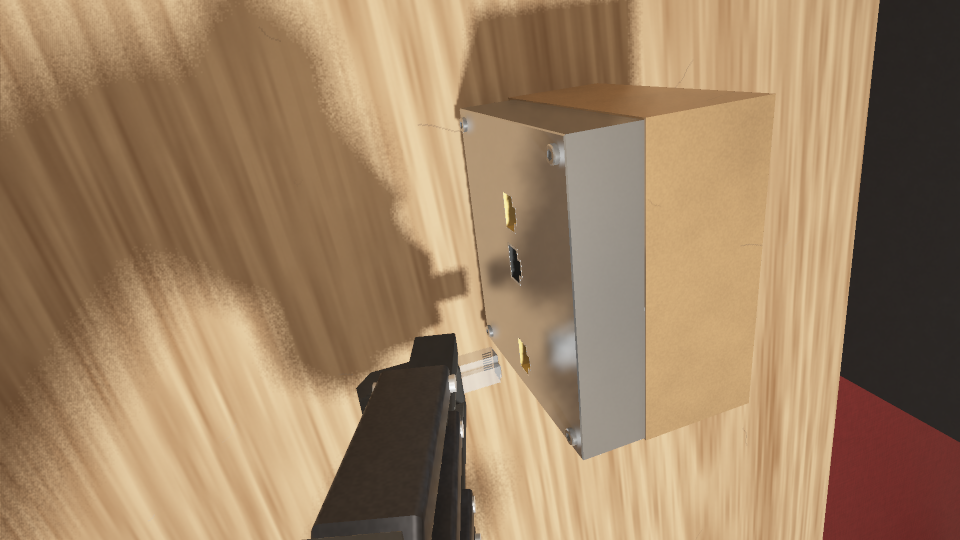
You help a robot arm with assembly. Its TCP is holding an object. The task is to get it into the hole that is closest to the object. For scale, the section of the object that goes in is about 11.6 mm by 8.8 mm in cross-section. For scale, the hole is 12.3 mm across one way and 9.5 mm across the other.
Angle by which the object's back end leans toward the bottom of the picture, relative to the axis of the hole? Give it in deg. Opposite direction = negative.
-0.1
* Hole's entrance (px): [523, 356]
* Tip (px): [496, 364]
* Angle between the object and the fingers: 71.2°
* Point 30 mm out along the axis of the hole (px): [446, 379]
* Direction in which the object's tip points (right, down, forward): [0.94, -0.22, 0.26]
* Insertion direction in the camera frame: [0.94, -0.23, 0.26]

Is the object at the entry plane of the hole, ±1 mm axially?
No
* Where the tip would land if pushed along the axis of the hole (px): [523, 356]
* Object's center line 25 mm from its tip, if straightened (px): [430, 383]
